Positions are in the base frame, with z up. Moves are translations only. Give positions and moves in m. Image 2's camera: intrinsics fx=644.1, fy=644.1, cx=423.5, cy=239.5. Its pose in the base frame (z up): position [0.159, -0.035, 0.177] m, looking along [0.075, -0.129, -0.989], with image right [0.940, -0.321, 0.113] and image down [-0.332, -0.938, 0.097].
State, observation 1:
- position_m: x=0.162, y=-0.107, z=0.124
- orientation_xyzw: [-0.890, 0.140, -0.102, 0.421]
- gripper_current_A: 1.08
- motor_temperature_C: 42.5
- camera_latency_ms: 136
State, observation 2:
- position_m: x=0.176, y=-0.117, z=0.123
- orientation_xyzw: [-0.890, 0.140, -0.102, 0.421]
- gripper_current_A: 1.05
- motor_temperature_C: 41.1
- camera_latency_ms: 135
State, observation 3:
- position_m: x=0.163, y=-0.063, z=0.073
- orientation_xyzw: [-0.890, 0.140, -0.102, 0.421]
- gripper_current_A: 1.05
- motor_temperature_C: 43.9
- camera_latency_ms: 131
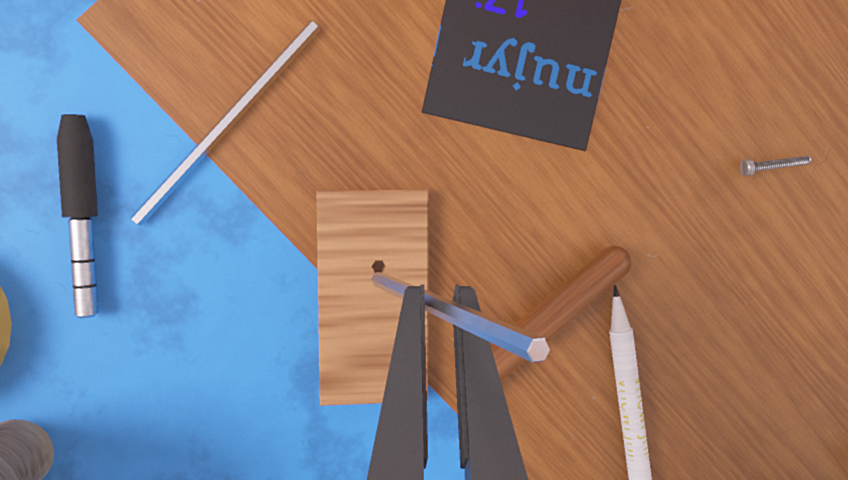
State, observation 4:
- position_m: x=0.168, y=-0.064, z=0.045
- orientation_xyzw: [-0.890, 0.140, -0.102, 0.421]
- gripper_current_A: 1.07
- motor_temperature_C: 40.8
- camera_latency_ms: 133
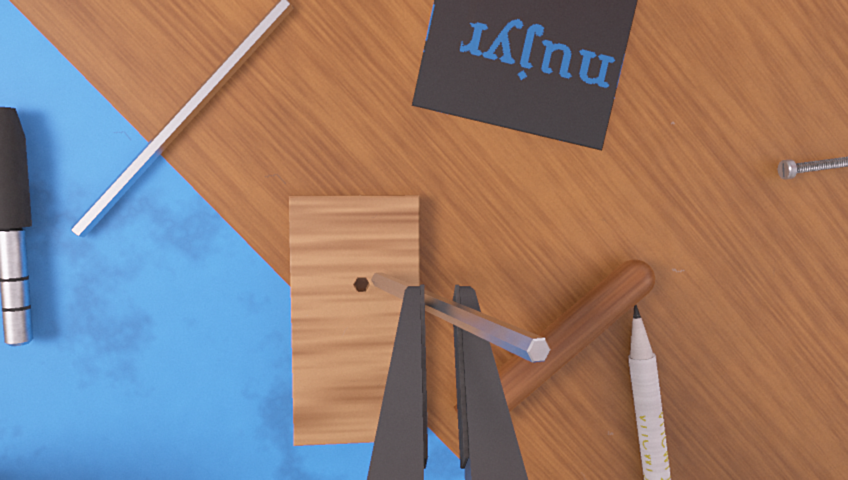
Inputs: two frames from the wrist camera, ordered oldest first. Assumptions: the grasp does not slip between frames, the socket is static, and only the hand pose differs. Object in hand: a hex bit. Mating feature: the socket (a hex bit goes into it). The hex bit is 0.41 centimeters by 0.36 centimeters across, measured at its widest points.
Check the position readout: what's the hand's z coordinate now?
0.045 m
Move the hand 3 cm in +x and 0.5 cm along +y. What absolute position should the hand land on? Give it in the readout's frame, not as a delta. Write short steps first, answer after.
Now at x=0.168, y=-0.064, z=0.045
Move by x=0.030, y=0.005, z=0.000
x: 0.168 + 0.030 = 0.198
y: -0.064 + 0.005 = -0.059
z: 0.045 + 0.000 = 0.045
Answer: x=0.198, y=-0.059, z=0.045
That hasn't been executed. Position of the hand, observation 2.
x=0.176, y=-0.117, z=0.123
